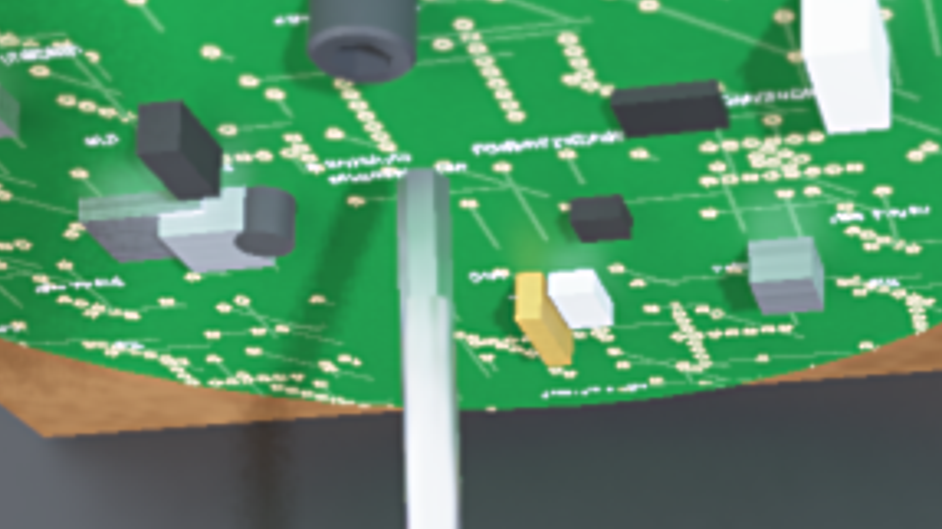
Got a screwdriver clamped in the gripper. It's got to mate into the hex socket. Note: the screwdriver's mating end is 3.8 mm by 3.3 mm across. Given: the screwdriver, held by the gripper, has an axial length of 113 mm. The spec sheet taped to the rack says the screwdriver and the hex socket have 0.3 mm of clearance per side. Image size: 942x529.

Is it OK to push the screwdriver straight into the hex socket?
Not yet. Tilt the screwdriver's tail end 3 deg left, pivoting on its leading end. Roll it 10 deg counterclockwise, as seen from its tail end. Shift the screwdriver 4.5 mm left and 9.8 mm to the near side. Then push it straight in.
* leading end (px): [422, 177]
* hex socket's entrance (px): [361, 59]
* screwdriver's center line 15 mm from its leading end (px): [429, 372]
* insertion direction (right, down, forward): [0.01, -0.98, 0.21]
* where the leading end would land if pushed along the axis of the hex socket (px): [423, 132]
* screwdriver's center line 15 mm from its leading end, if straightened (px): [416, 373]
